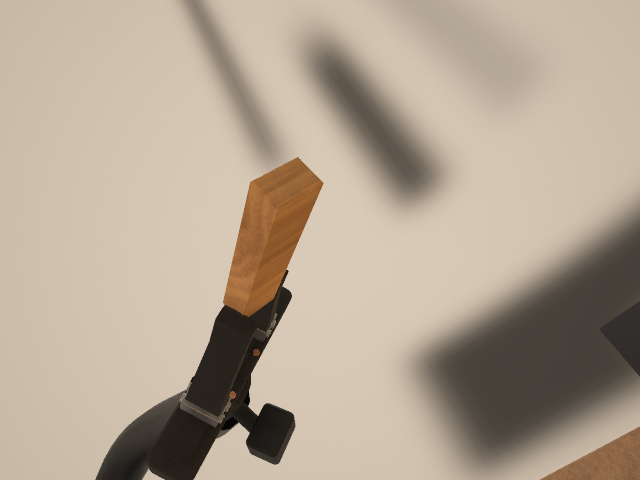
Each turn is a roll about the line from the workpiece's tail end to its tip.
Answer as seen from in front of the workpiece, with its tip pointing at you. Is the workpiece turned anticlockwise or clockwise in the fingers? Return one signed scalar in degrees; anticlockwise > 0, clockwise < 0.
-22
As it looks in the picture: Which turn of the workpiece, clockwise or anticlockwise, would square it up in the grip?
anticlockwise
